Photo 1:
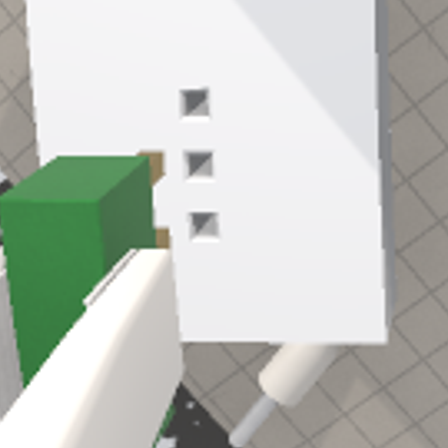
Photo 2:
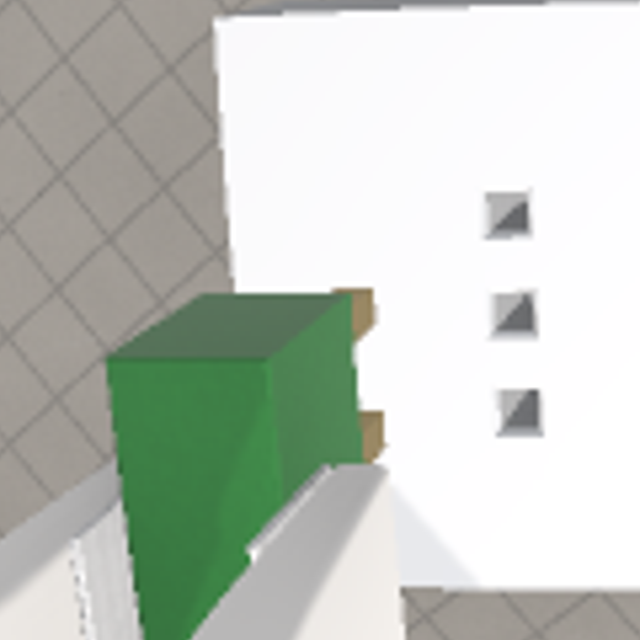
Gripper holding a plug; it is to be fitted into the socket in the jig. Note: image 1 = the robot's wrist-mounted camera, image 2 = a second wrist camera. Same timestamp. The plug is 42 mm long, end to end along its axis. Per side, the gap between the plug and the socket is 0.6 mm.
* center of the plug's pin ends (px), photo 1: [159, 239]
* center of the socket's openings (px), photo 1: [199, 167]
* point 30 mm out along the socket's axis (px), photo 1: [155, 213]
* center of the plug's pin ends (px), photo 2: [366, 429]
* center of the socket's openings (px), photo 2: [511, 313]
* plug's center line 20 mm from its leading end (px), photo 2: [301, 500]
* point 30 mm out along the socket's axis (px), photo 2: [451, 385]
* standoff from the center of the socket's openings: 44.3 mm
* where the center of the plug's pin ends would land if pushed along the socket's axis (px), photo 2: [471, 315]
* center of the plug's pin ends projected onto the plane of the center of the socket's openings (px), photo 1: [224, 165]
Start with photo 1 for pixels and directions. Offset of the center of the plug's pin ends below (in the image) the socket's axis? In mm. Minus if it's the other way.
-0.2
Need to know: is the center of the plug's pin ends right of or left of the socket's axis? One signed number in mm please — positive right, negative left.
4.9
